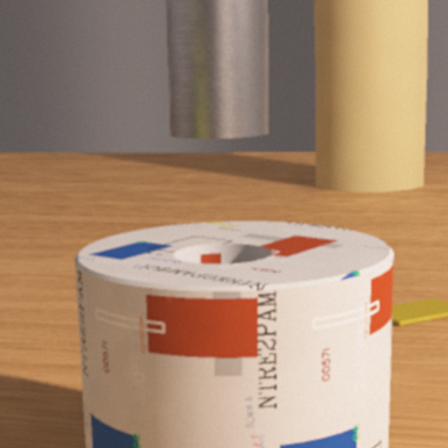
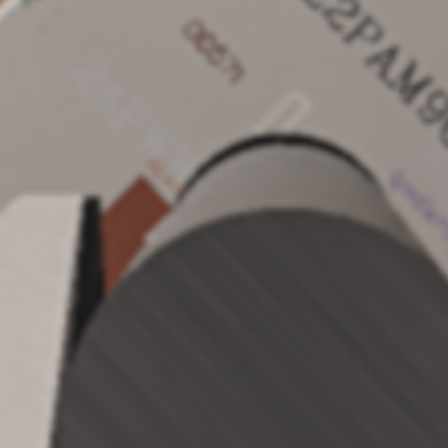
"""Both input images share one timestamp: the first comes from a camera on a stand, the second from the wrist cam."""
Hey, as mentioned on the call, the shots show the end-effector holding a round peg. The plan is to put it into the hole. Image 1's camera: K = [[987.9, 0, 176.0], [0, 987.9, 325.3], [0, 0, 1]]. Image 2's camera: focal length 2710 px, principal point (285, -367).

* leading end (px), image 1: (219, 133)
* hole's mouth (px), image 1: (222, 253)
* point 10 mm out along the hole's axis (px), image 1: (221, 206)
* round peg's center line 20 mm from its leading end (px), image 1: (217, 31)
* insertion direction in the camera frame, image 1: [0.03, 0.96, 0.28]
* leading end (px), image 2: (285, 274)
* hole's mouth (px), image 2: (282, 252)
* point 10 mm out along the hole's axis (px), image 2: (282, 260)
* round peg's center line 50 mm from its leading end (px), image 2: (285, 338)
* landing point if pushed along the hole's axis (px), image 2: (285, 253)
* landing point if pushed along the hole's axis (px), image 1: (221, 253)
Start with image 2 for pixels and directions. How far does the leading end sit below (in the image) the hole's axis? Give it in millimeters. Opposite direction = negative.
0.1
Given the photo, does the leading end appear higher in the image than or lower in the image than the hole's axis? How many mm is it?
lower, 0.1 mm
